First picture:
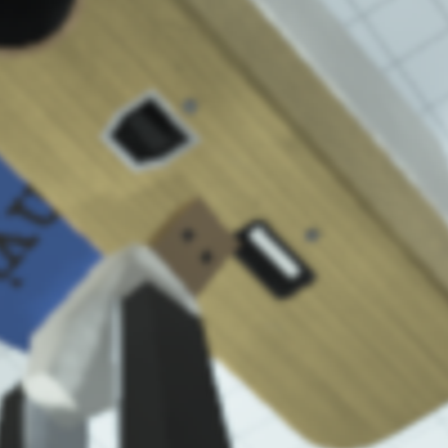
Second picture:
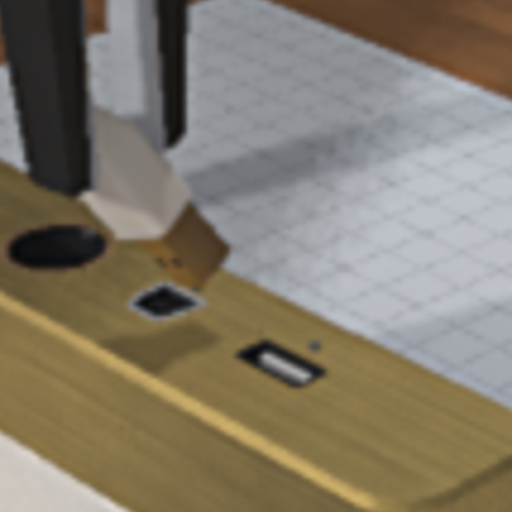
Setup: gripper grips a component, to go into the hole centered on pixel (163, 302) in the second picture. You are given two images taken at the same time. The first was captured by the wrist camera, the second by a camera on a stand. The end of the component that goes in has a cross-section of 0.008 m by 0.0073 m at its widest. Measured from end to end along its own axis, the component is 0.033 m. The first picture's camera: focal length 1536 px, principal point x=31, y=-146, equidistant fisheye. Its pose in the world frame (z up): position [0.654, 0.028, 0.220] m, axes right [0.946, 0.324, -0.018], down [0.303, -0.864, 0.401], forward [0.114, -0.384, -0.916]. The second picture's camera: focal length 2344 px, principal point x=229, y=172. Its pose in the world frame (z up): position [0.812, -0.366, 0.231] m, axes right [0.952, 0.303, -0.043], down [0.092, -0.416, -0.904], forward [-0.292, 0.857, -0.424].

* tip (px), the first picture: x=202, y=227
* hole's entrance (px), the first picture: x=147, y=134
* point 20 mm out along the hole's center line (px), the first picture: x=155, y=232
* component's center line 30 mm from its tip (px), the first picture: x=67, y=385
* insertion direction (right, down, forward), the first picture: [0.02, -0.40, 0.92]
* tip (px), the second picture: x=204, y=269
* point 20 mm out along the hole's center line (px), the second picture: x=155, y=185
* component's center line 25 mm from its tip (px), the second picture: x=102, y=155
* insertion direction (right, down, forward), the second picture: [0.04, 0.90, 0.42]
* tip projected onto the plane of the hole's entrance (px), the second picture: x=207, y=324
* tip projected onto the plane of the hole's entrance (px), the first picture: x=196, y=183
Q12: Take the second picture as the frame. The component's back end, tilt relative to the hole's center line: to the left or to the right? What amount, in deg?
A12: left, 33°
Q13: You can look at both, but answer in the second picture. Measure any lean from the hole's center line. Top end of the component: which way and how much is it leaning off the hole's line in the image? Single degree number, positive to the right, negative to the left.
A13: -33°
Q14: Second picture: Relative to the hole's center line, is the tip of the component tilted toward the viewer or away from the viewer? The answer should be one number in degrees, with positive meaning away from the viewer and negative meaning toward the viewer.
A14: 7
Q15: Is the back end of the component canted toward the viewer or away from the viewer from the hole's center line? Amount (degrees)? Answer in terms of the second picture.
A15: toward, 7°
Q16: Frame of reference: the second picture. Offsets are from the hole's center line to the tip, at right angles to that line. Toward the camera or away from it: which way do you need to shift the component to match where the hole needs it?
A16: Away
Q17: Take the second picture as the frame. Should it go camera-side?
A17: No.
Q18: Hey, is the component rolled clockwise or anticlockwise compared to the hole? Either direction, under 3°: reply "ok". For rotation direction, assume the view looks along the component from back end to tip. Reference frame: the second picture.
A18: anticlockwise
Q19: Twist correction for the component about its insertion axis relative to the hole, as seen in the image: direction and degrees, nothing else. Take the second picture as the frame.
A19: clockwise 8°
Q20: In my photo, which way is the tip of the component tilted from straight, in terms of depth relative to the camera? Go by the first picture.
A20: Toward the camera
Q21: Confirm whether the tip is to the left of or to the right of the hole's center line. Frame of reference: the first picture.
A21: right
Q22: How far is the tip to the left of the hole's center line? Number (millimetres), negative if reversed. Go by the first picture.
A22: -6
